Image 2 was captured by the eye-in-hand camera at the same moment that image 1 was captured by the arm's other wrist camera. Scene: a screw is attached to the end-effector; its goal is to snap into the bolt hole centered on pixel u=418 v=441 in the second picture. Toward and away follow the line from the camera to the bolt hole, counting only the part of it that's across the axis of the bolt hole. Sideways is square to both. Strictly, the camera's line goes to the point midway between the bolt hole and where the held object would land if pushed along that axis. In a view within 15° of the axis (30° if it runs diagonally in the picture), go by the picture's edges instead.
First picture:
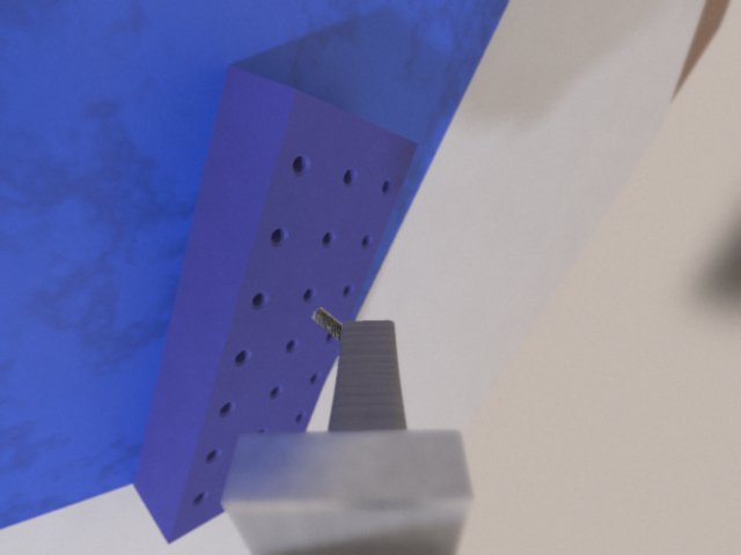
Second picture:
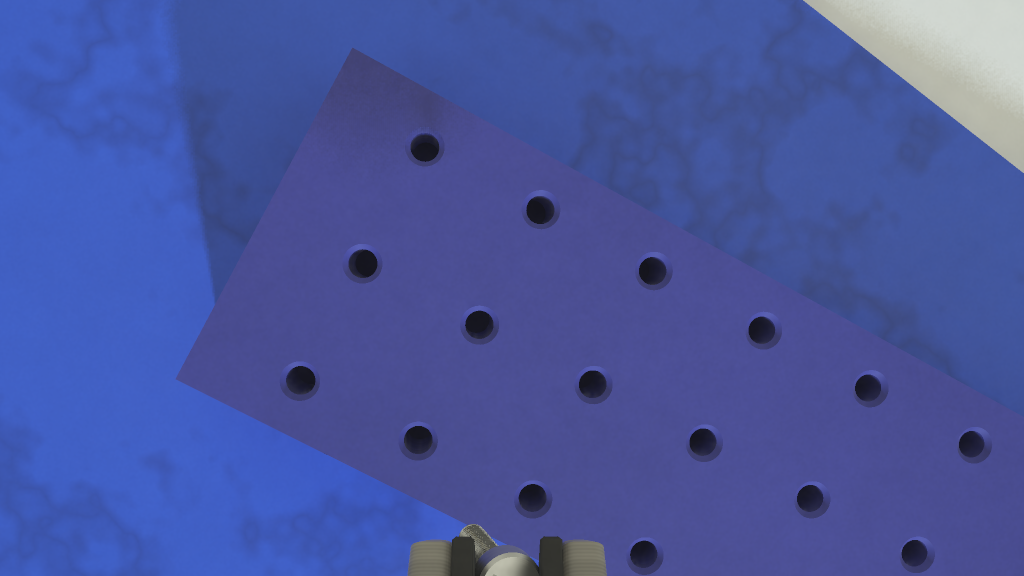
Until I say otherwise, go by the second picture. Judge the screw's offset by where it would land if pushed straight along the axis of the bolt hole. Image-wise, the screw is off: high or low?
Low
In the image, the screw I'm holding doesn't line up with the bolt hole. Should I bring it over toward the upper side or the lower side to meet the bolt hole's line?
upper
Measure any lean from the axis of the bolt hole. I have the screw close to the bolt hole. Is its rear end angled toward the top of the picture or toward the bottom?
Top
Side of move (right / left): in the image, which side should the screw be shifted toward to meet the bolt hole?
Left
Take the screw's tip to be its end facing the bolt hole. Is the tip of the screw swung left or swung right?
It's swung left.
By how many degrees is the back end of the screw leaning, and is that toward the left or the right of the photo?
9.5°, toward the right.
